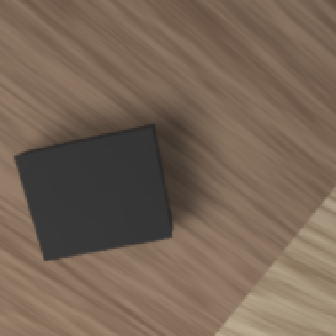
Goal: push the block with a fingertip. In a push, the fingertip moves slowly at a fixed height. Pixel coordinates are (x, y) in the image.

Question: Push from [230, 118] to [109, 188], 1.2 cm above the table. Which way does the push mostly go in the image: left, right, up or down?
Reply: left

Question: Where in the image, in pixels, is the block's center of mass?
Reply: [98, 193]

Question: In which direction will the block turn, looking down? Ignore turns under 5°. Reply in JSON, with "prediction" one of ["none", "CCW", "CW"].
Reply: {"prediction": "none"}
